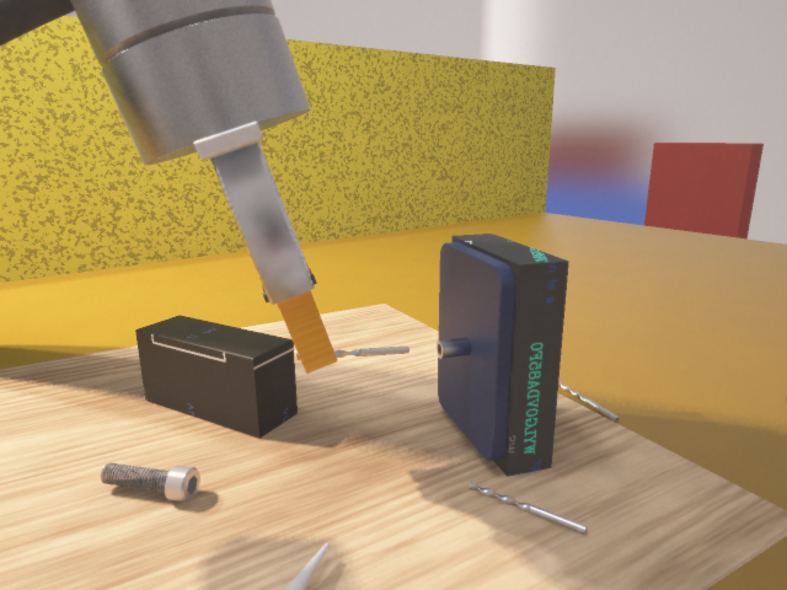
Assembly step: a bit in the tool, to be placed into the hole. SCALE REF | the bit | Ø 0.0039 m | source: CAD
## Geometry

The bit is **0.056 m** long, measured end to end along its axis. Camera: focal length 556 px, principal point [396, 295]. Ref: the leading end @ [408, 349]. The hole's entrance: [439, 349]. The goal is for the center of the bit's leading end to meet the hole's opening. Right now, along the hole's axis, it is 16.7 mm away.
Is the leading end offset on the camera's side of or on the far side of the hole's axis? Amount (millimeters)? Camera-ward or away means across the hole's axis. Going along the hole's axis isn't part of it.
camera's side, 0.7 mm

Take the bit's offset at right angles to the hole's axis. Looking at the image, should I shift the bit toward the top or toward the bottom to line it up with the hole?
Shift it toward the bottom of the image.

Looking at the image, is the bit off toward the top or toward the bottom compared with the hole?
It's off toward the top of the image.

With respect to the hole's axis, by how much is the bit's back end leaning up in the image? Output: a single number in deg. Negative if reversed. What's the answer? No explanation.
+3
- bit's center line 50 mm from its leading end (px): [308, 355]
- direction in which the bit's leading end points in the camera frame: [0.97, -0.04, 0.25]
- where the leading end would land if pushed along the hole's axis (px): [439, 345]
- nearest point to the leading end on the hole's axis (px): [408, 353]
